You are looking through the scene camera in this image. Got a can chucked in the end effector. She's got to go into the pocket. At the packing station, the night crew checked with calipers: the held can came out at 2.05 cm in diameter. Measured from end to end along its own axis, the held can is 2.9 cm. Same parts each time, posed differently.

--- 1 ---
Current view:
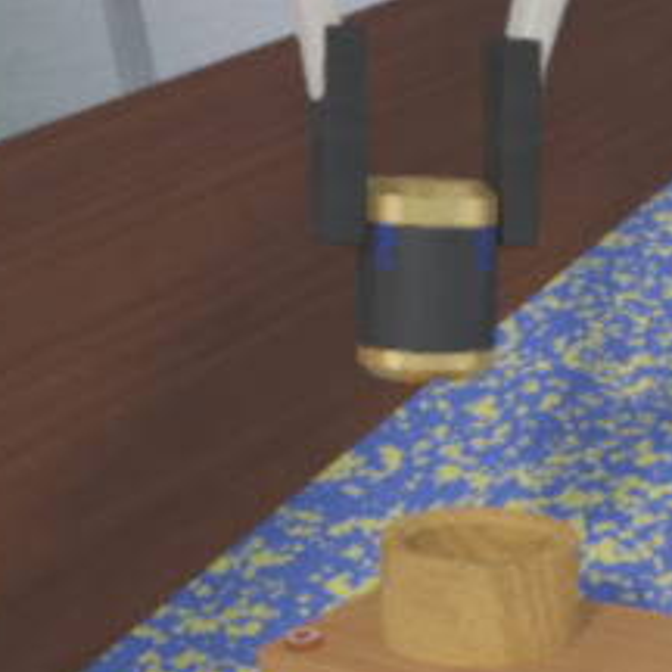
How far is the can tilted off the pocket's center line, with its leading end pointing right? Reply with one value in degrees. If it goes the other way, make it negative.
0

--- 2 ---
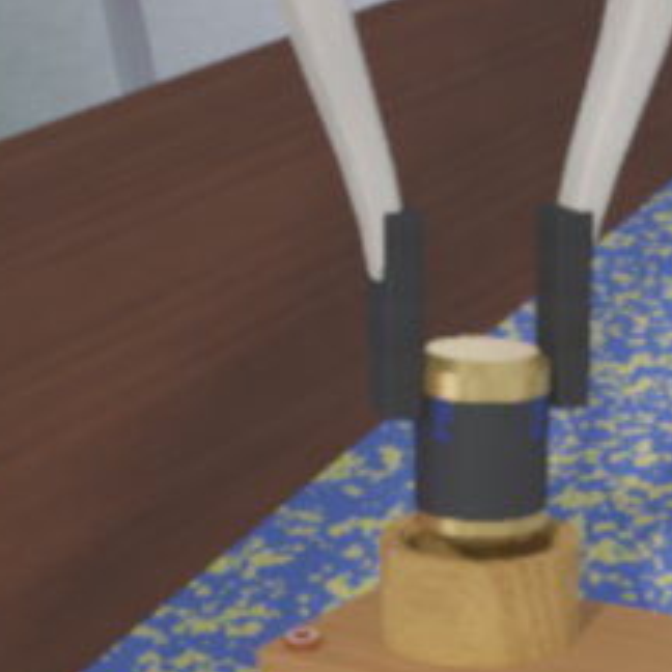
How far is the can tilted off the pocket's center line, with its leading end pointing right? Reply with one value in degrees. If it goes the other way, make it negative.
0

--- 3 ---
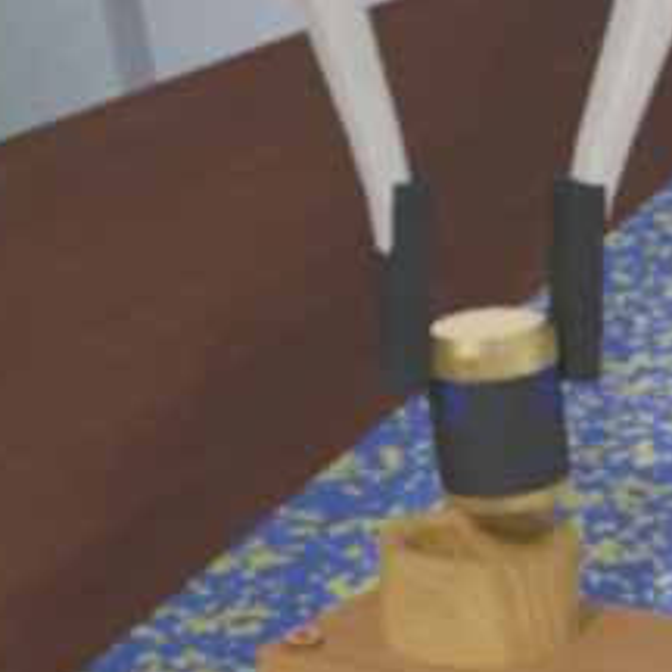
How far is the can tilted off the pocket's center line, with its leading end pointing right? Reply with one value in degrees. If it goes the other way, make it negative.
+8

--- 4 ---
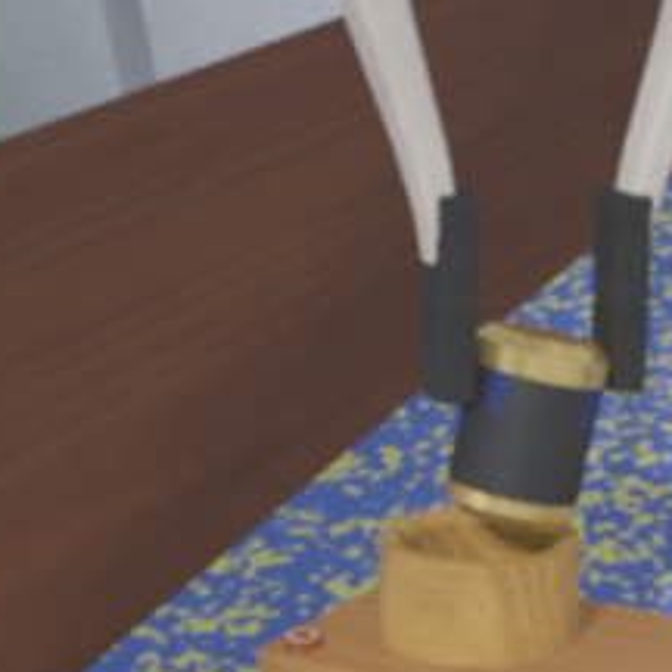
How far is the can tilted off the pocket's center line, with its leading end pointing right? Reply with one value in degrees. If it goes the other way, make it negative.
-11

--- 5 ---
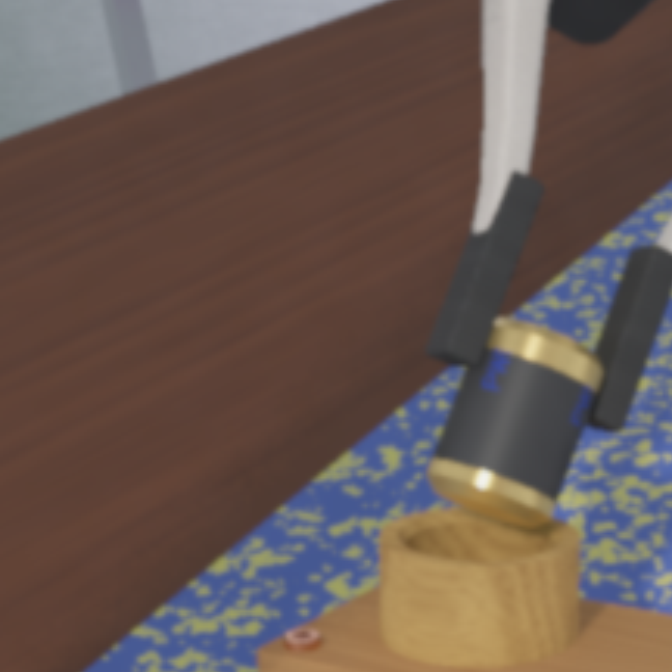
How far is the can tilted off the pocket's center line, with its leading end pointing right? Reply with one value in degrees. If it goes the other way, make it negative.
-19

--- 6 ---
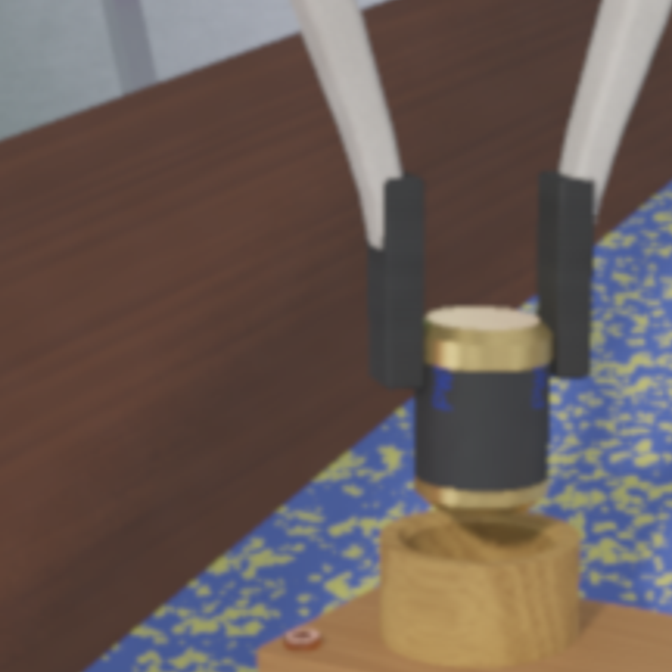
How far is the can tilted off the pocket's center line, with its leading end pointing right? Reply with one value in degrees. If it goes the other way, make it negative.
0

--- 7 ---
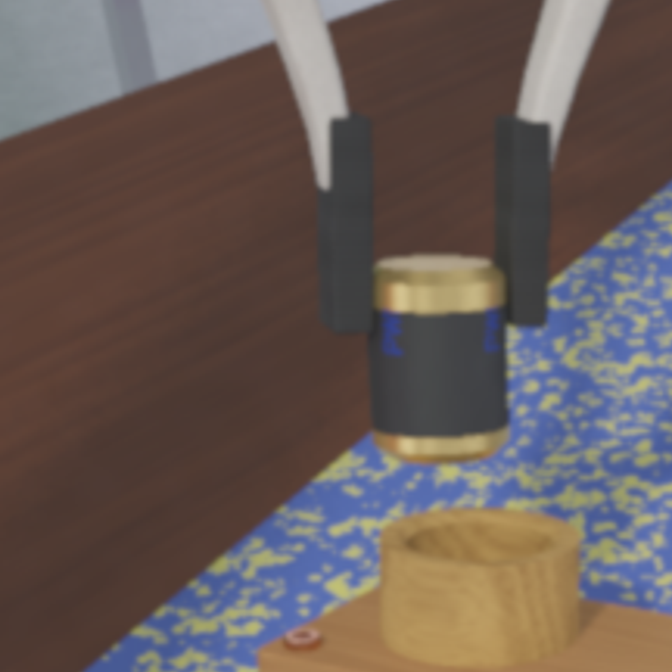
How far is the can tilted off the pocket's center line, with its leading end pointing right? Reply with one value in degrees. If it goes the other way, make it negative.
+2

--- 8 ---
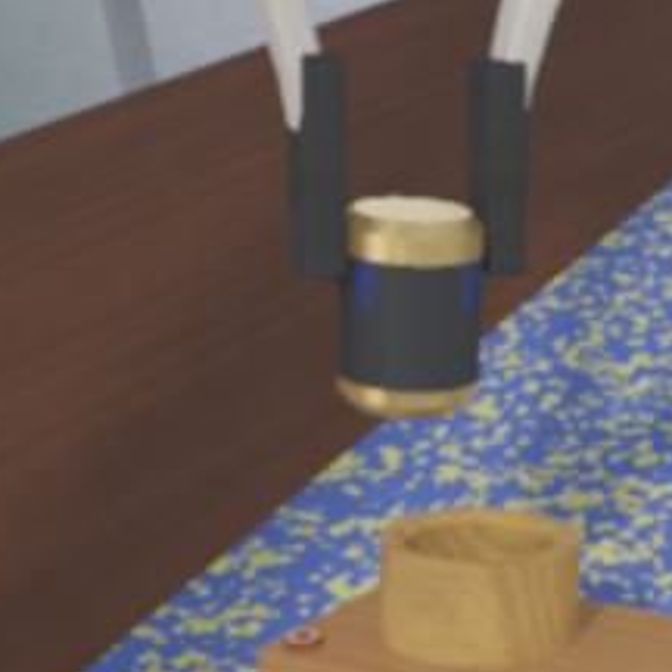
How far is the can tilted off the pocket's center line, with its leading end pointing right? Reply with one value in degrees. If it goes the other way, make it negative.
-1
